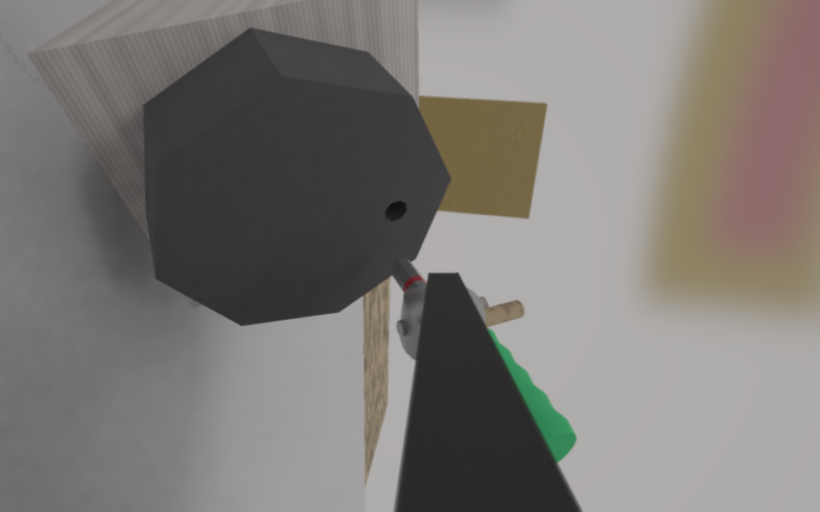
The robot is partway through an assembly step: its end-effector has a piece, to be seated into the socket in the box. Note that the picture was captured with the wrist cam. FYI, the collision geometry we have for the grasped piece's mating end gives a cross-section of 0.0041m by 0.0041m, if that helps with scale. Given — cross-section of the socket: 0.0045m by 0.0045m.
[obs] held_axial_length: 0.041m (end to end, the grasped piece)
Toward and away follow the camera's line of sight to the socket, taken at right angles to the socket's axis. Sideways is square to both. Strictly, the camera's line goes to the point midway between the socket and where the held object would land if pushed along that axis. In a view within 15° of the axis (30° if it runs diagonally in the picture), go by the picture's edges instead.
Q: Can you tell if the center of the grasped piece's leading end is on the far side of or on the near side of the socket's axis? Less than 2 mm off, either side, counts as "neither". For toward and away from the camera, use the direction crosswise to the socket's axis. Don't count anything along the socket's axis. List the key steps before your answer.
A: Tip at (400, 267), socket at (395, 211)
Gap along the axis ≈ 7.2 mm
Pushed straight in, it lands at (384, 242)
Its miss has a component of 19.8 px to the far side
Scale that way ≈ 3.49 px/mm
Offset = 19.8 / 3.49 = 5.7 mm
=> Far side
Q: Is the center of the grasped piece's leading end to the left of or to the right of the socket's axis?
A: Left
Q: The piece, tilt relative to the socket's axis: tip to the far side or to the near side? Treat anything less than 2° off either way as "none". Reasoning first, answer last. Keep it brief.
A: If it were straight, the piece would be seen about 53° from end-on
It's seen about 45° from end-on
Its back end leans 53 - 45 = 8° to the near side, so its tip points to the far side
=> Far side
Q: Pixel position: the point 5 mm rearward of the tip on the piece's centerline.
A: (412, 283)
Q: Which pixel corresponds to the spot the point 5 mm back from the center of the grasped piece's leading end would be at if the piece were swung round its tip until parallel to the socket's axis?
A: (412, 286)
